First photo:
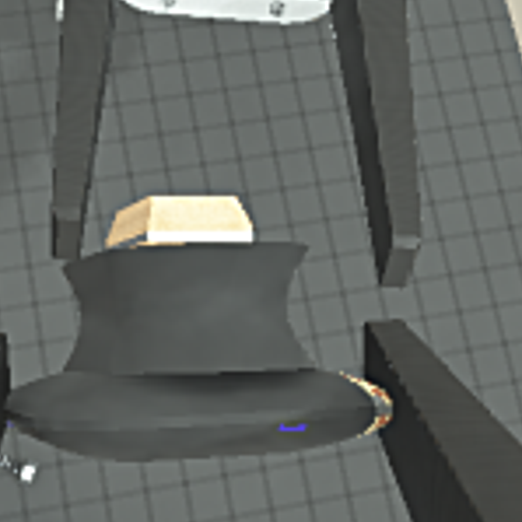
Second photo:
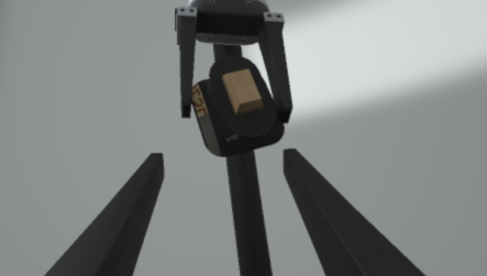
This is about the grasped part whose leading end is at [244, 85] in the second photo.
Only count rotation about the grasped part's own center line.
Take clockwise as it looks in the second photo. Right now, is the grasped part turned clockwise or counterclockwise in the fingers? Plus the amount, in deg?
18° counterclockwise
